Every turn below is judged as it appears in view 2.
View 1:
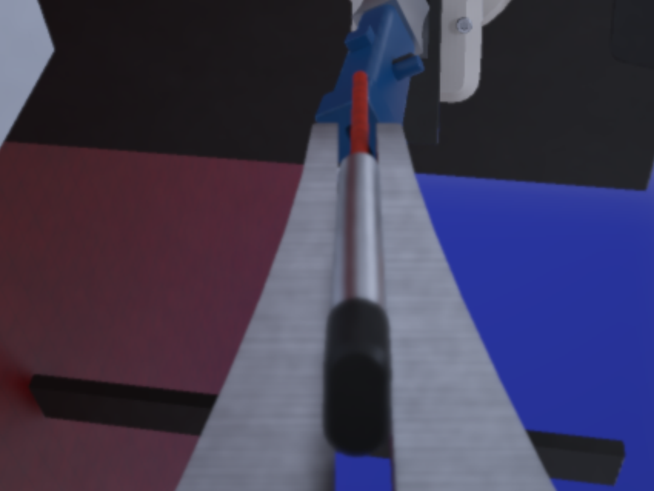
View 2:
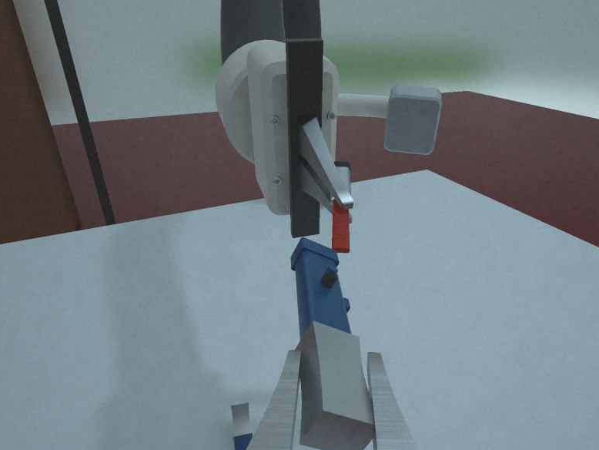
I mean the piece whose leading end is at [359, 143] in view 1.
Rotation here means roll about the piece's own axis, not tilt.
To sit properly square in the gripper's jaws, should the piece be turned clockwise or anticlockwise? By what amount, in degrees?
anticlockwise, 26°
